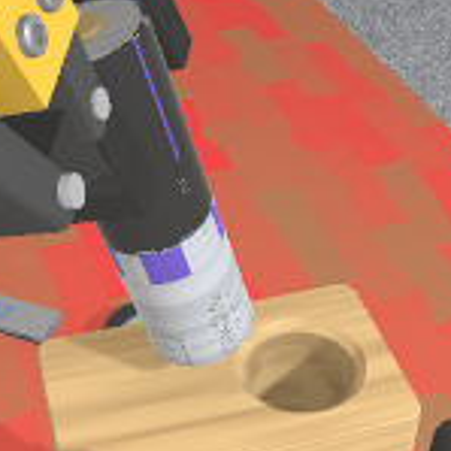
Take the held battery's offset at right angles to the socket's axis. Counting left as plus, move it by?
-19.8 mm
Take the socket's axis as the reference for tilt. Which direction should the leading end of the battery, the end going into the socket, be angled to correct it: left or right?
left
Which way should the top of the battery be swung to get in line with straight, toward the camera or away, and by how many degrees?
Away from the camera, 6°
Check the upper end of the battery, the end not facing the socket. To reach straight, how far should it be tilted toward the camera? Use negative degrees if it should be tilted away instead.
-6°
